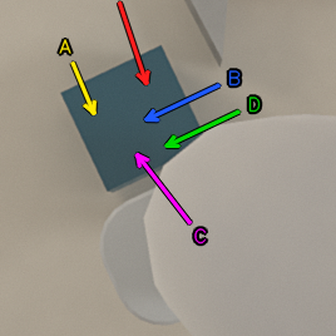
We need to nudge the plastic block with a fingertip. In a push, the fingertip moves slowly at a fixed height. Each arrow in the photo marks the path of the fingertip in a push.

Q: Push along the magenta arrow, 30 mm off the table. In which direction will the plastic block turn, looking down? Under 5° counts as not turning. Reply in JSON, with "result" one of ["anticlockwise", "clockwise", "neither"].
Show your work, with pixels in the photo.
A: The push goes from [189, 222] to [137, 155].
In the photo, it goes mostly up.
The center of mass is at [136, 122].
The push's line passes left of the center of mass.
Pushing up, left of the center of mass, turns it clockwise.
Answer: {"result": "clockwise"}
